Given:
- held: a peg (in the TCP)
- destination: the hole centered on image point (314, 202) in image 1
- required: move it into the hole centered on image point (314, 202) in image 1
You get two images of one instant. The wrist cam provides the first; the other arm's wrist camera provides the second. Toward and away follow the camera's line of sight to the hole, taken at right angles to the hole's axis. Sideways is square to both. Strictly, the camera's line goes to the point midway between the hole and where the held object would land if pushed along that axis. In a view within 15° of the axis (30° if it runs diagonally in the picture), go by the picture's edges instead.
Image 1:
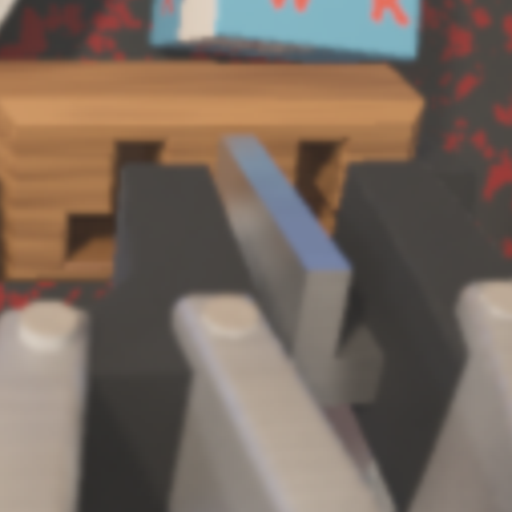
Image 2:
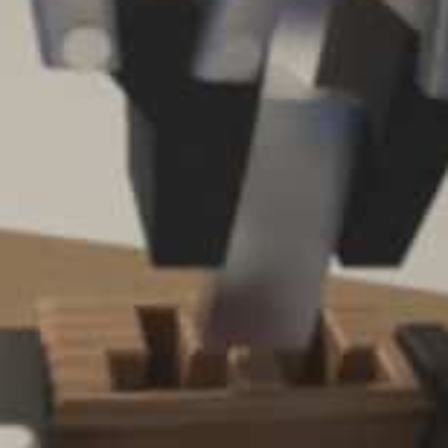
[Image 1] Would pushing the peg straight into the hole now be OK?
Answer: Not yet. Tilt the peg's rear end 2° away from the viewer, pivoting on its tip. Shift the peg 9.0 mm to the right and 10.1 mm away from the viewer. Then guide it straight in.
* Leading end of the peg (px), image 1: (229, 192)
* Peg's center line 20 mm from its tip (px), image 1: (273, 265)
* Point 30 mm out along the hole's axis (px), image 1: (394, 326)
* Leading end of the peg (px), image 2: (242, 314)
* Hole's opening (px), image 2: (324, 342)
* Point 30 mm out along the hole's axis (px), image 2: (376, 164)
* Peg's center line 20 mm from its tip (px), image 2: (267, 192)
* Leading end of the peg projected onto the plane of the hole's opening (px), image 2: (238, 330)
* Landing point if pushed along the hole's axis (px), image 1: (224, 182)

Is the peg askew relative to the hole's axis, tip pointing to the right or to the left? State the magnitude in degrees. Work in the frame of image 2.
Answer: Right, 1°
